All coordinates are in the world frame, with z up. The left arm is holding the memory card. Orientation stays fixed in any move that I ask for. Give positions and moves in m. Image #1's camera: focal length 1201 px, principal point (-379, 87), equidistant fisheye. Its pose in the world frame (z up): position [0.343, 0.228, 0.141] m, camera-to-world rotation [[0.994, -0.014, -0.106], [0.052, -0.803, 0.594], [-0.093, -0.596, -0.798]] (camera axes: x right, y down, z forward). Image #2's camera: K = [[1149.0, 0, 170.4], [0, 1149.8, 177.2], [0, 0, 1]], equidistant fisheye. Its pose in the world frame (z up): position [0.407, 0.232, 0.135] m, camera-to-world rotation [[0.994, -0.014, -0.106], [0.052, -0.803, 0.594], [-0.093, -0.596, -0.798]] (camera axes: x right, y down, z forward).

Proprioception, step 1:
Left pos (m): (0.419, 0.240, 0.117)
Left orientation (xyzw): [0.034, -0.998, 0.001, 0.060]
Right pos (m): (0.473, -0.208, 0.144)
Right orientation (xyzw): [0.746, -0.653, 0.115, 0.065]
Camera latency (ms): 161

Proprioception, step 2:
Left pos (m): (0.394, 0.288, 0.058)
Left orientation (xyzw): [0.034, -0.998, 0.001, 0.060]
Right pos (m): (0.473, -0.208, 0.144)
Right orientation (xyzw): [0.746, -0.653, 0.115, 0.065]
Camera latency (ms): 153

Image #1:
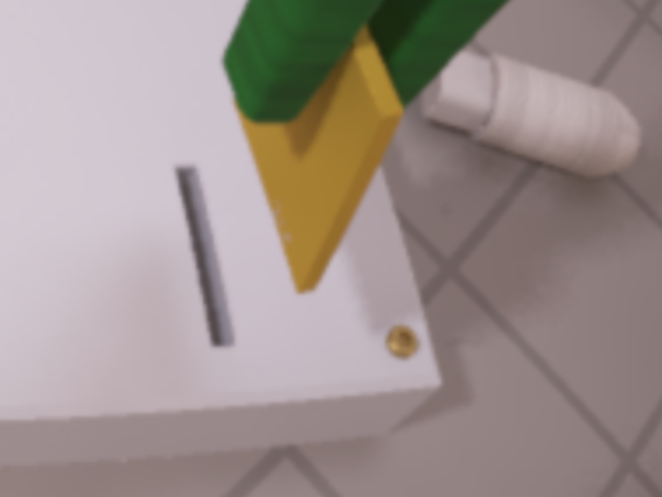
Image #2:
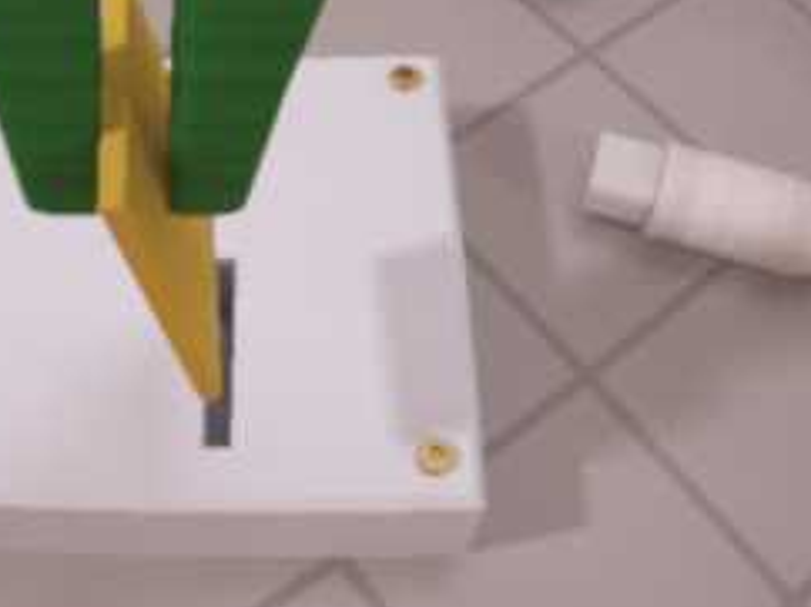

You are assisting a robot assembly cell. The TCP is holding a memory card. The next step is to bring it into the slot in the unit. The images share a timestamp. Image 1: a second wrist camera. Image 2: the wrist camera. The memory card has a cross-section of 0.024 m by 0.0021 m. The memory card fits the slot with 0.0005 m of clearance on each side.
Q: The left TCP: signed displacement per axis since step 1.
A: (-0.025, 0.048, -0.059)
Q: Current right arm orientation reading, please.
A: [0.746, -0.653, 0.115, 0.065]
